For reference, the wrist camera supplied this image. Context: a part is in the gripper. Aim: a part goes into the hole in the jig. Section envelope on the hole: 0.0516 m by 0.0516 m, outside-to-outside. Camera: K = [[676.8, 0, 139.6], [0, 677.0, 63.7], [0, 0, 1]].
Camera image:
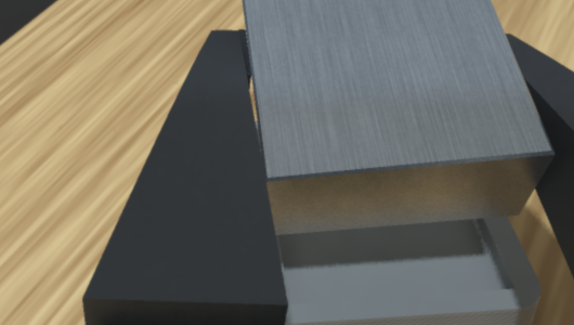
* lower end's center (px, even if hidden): (367, 124)
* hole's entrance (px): (374, 210)
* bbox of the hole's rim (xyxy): [265, 132, 515, 304]
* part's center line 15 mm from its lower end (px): (371, 89)
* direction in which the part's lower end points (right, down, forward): [0.20, 0.58, 0.79]
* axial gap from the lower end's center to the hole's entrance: 0.0336 m
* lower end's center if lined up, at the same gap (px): (377, 119)
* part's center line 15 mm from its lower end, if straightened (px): (368, 75)
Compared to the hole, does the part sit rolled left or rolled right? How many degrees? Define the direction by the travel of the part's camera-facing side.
1 degree left
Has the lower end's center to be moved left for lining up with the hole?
no
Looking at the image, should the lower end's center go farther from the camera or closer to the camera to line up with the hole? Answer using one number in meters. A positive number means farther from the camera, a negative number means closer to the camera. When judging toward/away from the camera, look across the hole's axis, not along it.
0.0021
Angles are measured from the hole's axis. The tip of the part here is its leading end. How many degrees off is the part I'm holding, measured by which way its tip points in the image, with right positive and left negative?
-3°
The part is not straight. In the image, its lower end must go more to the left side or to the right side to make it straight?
right
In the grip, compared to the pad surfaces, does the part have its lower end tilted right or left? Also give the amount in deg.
10 degrees right
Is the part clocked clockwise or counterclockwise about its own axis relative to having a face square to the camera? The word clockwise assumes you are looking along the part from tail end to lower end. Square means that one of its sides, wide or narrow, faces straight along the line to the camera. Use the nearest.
counterclockwise
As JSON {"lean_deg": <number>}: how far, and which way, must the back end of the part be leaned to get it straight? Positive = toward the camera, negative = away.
{"lean_deg": -16}
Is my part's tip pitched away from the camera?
Yes.
